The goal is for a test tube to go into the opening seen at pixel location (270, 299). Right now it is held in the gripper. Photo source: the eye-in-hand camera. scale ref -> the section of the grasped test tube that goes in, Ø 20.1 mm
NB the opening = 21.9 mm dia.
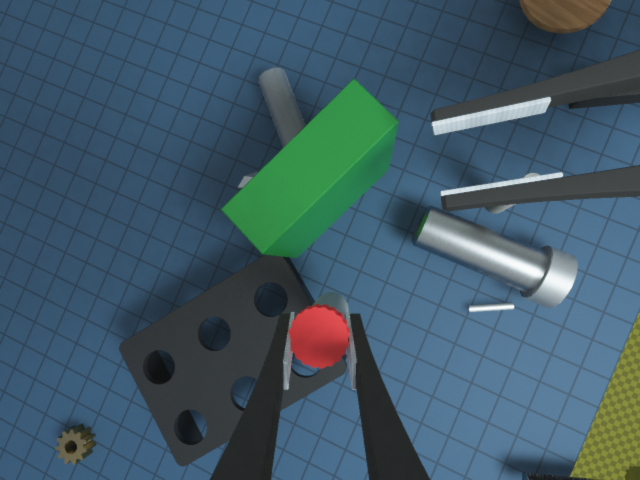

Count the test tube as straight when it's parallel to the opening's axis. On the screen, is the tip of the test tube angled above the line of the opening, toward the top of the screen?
Yes

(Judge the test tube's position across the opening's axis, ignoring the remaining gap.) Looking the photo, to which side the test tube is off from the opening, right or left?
Right

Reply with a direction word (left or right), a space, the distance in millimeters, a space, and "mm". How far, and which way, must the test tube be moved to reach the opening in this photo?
left 39.7 mm

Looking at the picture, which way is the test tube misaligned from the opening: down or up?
Down

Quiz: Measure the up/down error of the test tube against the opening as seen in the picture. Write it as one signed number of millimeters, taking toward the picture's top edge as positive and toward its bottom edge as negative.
-3.9 mm
